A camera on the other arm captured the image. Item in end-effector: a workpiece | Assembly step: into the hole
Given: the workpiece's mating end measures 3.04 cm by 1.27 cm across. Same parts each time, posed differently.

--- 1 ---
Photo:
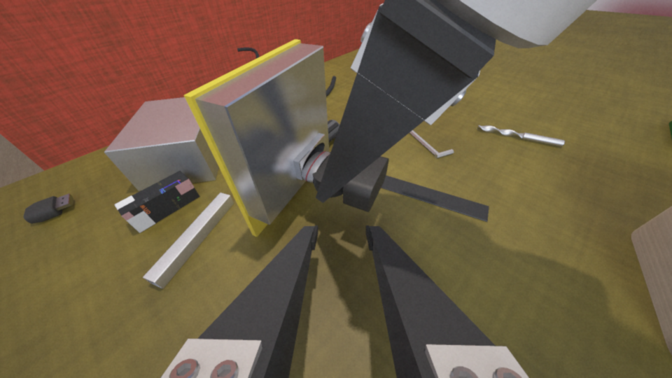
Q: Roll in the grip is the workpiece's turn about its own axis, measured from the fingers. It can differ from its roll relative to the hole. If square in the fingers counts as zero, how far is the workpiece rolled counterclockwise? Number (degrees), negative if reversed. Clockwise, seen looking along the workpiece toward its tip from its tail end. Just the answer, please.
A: 0

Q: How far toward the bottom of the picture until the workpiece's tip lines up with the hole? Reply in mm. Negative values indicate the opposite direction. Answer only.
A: -5
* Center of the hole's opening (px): [314, 156]
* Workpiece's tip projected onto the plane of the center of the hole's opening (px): [310, 163]
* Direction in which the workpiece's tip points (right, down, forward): [-0.90, -0.30, 0.33]

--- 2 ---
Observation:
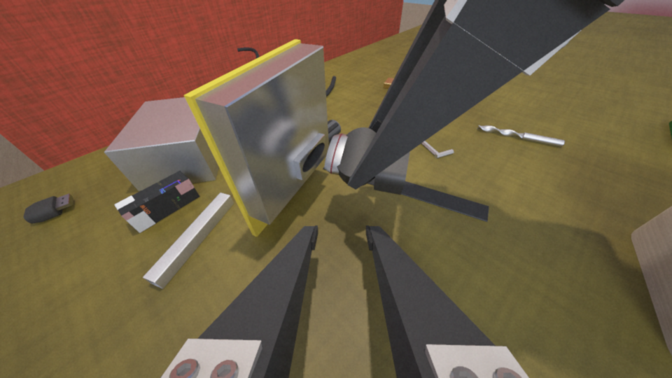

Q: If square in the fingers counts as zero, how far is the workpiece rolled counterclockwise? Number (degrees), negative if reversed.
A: 19

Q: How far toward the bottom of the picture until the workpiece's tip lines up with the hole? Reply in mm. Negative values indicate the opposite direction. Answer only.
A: 6
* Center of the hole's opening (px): [314, 156]
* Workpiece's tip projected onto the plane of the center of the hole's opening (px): [312, 147]
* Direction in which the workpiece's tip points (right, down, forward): [-0.96, -0.19, 0.21]

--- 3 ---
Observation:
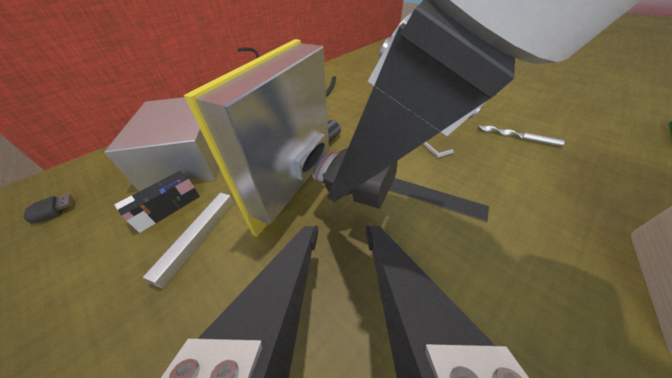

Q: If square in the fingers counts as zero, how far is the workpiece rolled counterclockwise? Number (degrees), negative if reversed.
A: 0

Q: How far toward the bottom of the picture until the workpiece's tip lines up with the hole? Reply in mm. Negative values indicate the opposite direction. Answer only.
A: -4
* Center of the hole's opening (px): [314, 156]
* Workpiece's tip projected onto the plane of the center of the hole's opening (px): [315, 162]
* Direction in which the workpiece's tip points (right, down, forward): [-0.88, -0.24, 0.42]

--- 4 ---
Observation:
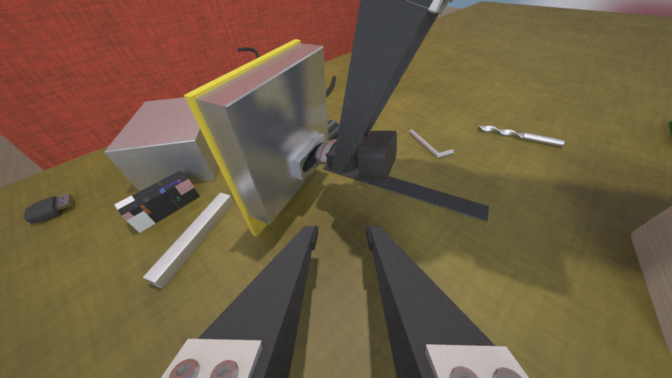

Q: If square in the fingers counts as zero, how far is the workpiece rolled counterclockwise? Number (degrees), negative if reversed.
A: 0

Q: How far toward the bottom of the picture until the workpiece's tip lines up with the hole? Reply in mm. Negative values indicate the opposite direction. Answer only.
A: 5
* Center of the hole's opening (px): [314, 156]
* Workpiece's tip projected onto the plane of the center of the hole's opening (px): [319, 150]
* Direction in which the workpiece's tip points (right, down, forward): [-0.91, -0.10, 0.40]

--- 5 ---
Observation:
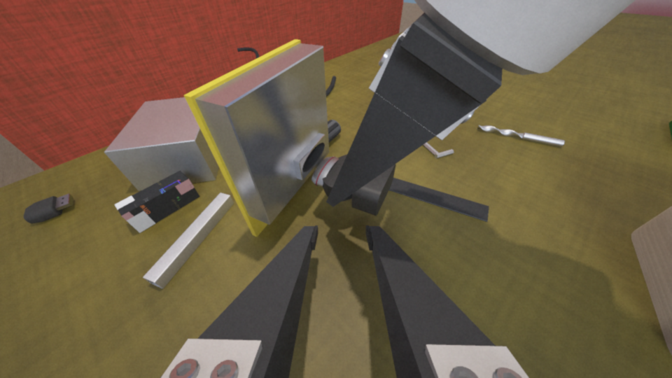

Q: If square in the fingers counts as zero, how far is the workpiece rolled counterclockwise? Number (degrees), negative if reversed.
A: 0

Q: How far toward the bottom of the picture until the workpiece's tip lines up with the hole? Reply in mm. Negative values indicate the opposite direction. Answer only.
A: -7
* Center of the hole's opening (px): [314, 156]
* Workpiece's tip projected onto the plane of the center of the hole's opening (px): [315, 167]
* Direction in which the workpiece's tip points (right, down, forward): [-0.89, -0.30, 0.34]

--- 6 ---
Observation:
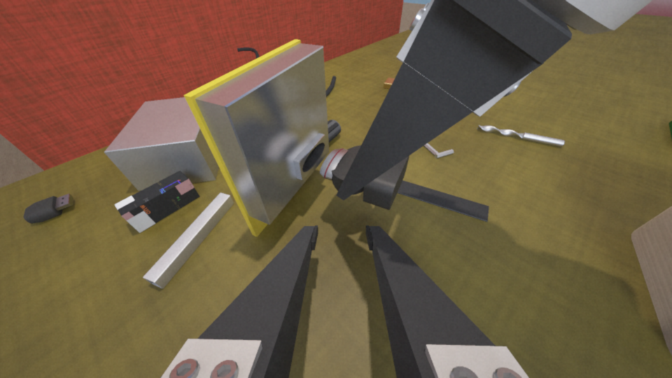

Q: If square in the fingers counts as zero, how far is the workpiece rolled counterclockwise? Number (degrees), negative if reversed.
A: 0

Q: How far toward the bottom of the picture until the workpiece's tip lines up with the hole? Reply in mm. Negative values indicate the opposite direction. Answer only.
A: 0
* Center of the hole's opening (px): [314, 156]
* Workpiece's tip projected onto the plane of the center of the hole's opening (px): [314, 156]
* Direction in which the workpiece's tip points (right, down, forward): [-0.89, -0.30, 0.34]

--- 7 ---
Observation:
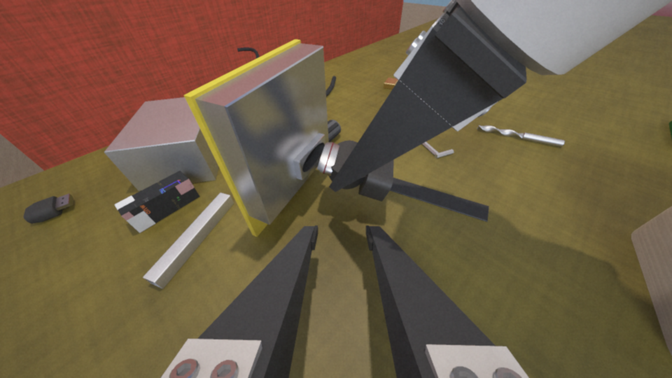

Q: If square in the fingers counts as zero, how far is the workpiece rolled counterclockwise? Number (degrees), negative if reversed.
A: -3

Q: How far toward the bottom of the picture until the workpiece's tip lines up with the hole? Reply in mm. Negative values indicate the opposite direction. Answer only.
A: 2
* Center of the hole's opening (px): [314, 156]
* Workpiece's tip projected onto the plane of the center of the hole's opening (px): [316, 153]
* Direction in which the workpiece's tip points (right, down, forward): [-0.95, -0.30, -0.05]

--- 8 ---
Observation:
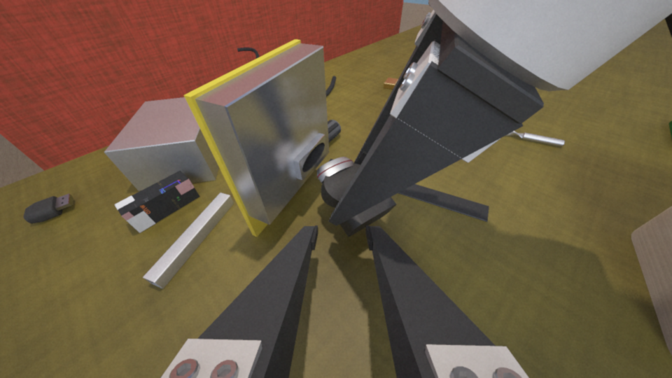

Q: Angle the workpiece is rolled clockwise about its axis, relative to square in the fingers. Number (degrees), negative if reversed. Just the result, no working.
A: -9

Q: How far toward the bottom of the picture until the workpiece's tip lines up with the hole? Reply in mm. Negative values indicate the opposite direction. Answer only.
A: -1
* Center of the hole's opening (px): [314, 156]
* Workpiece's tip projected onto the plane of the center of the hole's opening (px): [318, 159]
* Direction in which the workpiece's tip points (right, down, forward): [-0.54, -0.78, 0.32]
